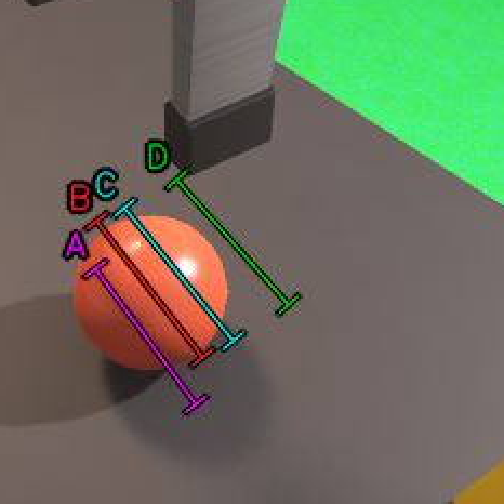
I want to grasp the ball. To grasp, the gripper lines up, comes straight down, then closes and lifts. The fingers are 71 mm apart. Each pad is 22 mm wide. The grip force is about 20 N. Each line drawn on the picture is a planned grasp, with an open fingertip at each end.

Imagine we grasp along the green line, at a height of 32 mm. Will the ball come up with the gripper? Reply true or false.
false
